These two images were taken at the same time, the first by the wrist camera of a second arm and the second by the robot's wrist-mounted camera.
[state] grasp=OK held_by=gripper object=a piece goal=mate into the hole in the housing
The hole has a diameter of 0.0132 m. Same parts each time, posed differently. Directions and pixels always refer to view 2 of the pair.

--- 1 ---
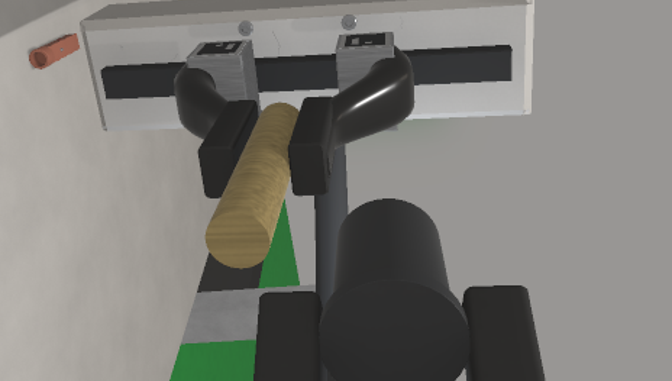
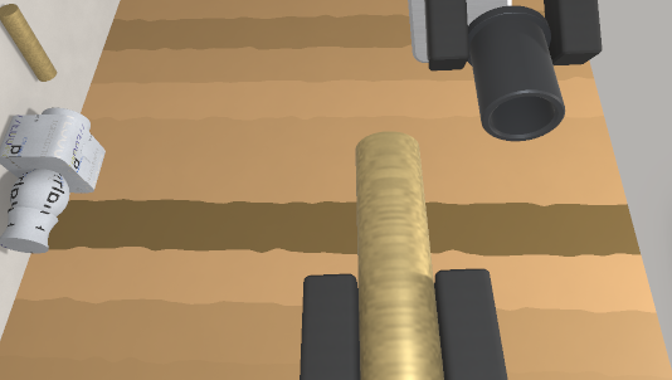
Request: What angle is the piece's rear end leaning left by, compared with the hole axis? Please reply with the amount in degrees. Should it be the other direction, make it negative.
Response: -2
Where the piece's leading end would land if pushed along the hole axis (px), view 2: (386, 107)
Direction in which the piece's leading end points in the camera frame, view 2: [0.00, -0.78, 0.62]
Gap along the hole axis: 11.0 mm

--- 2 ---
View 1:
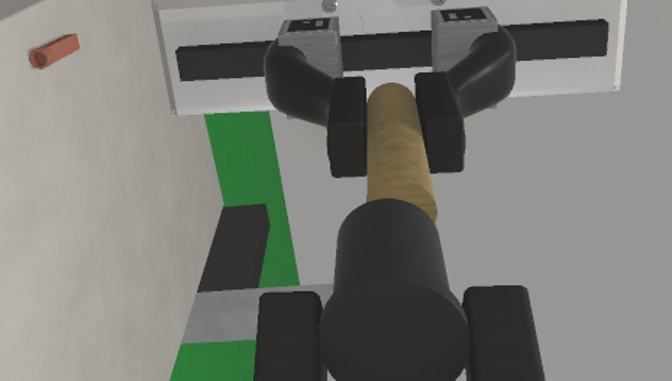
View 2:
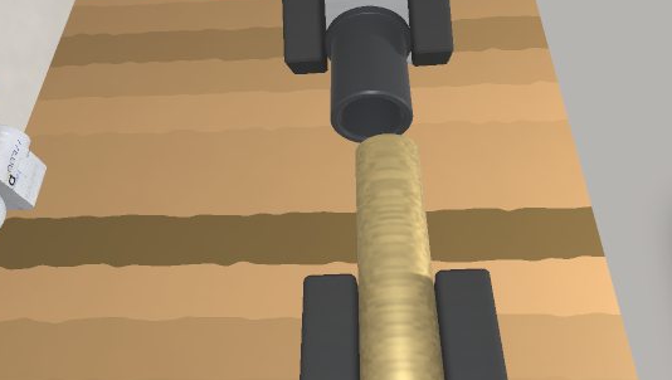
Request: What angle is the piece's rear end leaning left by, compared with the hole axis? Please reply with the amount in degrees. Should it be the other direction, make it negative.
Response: 0
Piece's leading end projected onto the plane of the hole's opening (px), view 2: (385, 122)
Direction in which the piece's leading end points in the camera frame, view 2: [0.00, -0.75, 0.66]
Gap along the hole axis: 8.1 mm

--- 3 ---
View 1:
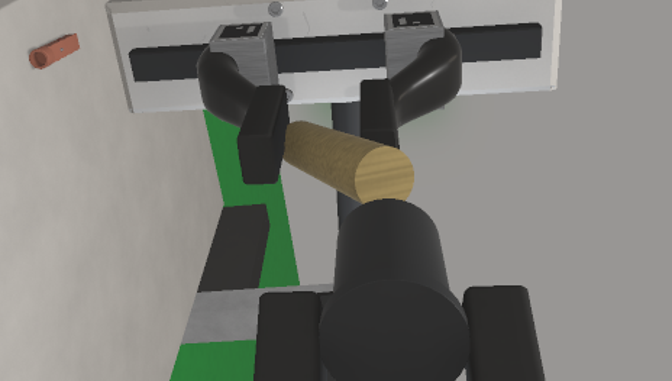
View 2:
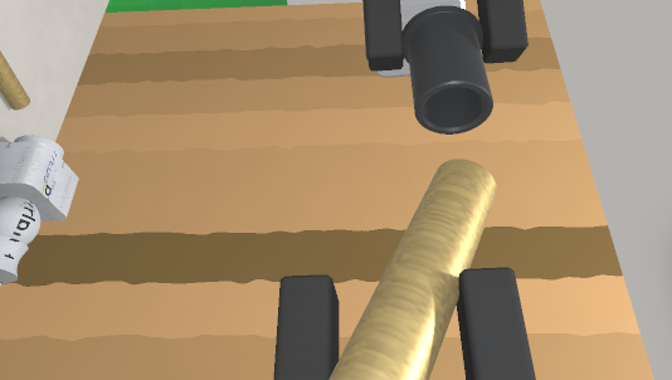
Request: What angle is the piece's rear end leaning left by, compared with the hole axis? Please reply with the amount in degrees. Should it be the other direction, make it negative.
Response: 21
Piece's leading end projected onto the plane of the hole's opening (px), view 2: (453, 119)
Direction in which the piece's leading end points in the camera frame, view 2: [0.43, -0.51, 0.75]
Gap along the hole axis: 17.9 mm
